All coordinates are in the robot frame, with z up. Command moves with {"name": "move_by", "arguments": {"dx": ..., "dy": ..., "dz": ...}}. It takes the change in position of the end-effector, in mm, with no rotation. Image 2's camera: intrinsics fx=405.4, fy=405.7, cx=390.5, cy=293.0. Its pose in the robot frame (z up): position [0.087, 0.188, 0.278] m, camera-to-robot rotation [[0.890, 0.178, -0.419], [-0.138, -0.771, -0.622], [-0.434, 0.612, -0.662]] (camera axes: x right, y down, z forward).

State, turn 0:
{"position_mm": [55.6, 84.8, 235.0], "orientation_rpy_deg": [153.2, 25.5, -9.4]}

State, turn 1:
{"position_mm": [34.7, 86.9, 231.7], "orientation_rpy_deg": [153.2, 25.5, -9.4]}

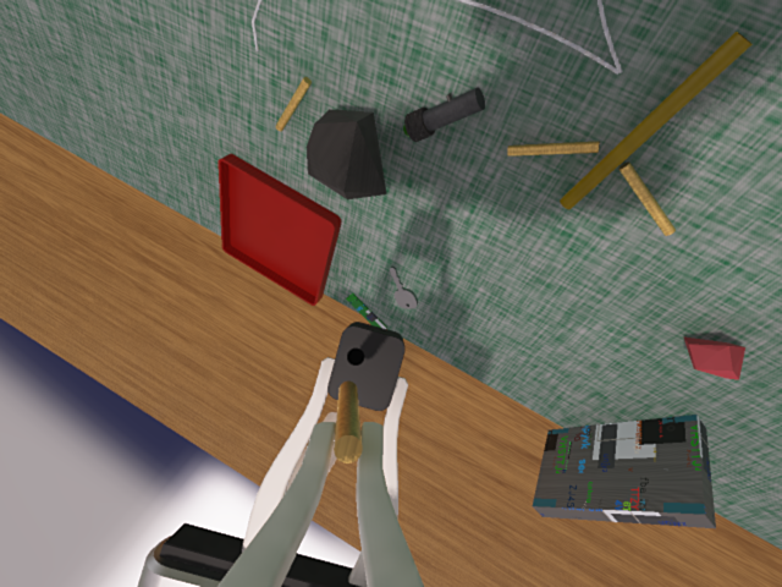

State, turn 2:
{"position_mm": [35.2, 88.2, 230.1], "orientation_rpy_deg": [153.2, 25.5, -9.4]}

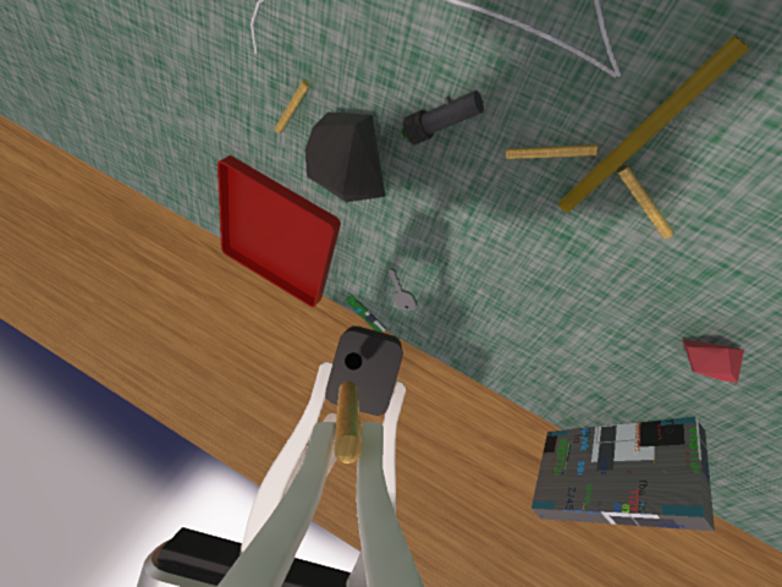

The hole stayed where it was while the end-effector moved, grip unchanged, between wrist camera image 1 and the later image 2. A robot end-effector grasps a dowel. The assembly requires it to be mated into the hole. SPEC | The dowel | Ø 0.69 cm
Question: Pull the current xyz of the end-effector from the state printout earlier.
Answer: [35.2, 88.2, 230.1]
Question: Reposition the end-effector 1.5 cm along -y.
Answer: {"name": "move_by", "arguments": {"dx": 0.0, "dy": -15.0, "dz": 0.0}}
